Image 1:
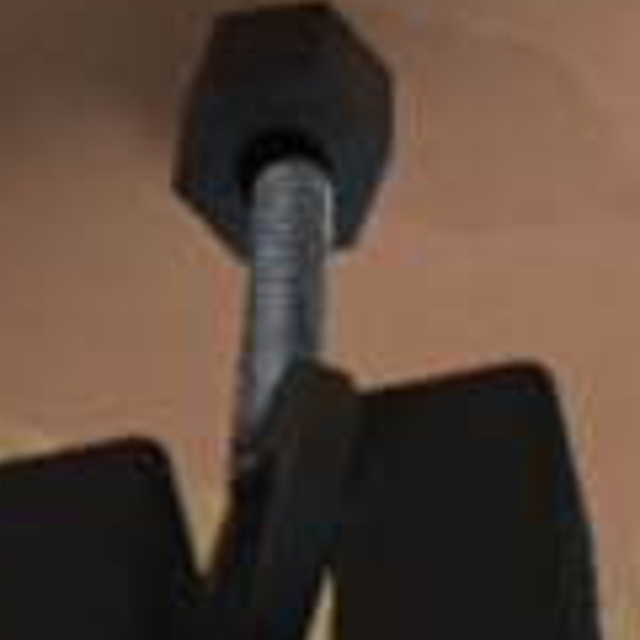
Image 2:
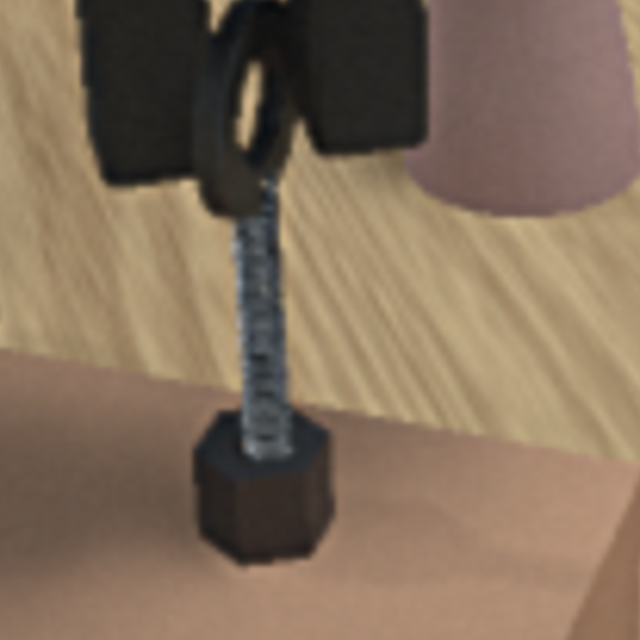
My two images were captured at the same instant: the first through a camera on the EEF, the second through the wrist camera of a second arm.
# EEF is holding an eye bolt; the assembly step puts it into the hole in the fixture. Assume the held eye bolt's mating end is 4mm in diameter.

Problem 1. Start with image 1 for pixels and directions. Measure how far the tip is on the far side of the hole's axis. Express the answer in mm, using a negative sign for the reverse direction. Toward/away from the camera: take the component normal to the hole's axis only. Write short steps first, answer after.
Image 1: tip at [294, 192], hole at [281, 170]
Image 2: tip at [269, 447], hole at [261, 440]
Let g be the gap along the axis, d the offset away from image 1's camera, and s the offset to the right in image 1
s ≈ 0.8 mm
In image 1 it looks 1.1 mm out along the axis: 0.47 g + 0.88 d = 1.1
In image 2 it looks -0.6 mm out along the axis: 0.81 g - 0.58 d - 0.08 s = -0.6
Solving: g = 0.2 mm, d = 1.2 mm
Answer: 1.2

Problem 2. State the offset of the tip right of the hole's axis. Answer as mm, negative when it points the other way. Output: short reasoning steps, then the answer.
Tip at [294, 192], hole at [281, 170]
Gap along the axis ≈ 0.2 mm
Pushed straight in, it lands at [294, 191]
Its miss has a component of 14.9 px right
Scale that way ≈ 19.12 px/mm
Offset = 14.9 / 19.12 = 0.8 mm
Answer: 0.8

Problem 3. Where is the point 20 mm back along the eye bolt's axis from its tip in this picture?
[276, 406]

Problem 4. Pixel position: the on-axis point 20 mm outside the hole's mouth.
[261, 381]

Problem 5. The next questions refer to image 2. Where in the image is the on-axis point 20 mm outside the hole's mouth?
[249, 239]

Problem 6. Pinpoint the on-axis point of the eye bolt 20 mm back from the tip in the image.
[257, 245]

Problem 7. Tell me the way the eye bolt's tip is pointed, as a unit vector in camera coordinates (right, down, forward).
[0.07, 0.85, 0.52]

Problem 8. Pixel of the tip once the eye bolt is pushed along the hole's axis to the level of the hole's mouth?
[269, 449]

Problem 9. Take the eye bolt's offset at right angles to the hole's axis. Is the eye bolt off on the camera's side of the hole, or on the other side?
the camera's side

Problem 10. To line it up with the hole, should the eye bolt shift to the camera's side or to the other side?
the other side
